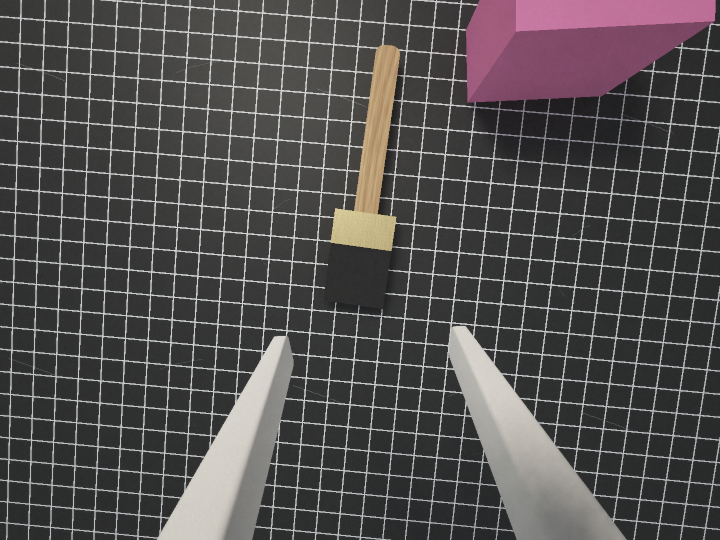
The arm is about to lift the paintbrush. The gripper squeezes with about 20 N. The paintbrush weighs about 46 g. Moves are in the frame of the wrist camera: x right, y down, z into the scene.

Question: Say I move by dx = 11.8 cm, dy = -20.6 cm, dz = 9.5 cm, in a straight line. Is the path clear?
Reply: No.

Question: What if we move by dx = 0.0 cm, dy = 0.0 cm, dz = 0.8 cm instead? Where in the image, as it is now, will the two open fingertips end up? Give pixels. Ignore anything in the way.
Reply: (295, 344) and (444, 335)

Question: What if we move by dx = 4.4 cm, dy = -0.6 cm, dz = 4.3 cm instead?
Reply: (393, 315) and (510, 309)

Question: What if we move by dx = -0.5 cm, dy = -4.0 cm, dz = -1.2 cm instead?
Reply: (268, 242) and (445, 231)

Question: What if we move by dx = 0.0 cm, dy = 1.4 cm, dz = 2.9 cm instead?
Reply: (304, 362) and (432, 355)

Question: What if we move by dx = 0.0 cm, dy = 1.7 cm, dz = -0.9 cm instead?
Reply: (285, 403) and (457, 394)

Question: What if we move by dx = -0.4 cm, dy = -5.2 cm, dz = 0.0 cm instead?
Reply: (280, 214) and (439, 204)

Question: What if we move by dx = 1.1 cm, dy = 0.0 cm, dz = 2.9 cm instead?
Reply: (326, 333) and (454, 326)
